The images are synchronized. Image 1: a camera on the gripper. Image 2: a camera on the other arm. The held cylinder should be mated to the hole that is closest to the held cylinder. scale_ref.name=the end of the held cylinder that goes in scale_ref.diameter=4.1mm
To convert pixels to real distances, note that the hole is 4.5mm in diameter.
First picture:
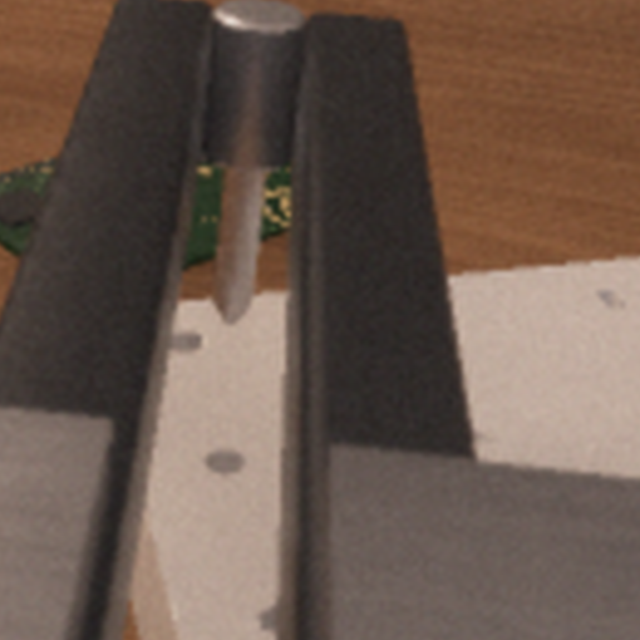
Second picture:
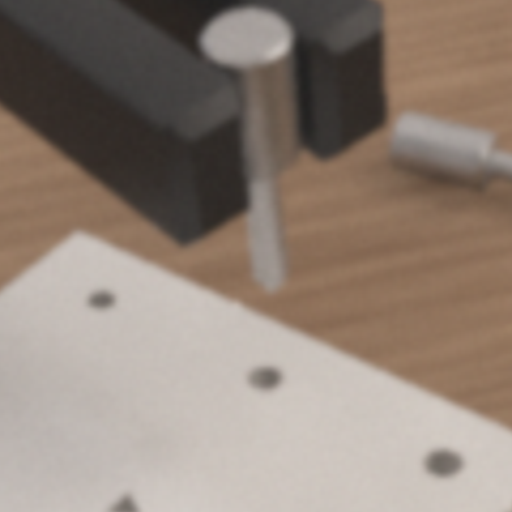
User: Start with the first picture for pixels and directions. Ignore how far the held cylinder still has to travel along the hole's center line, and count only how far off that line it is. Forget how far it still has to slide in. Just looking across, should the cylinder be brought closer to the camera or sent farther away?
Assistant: closer

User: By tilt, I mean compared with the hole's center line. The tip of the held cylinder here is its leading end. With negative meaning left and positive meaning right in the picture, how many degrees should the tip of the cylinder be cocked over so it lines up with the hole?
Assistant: 5°

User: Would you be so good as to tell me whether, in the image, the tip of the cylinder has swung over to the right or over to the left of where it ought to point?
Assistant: It has swung 5° over to the left.
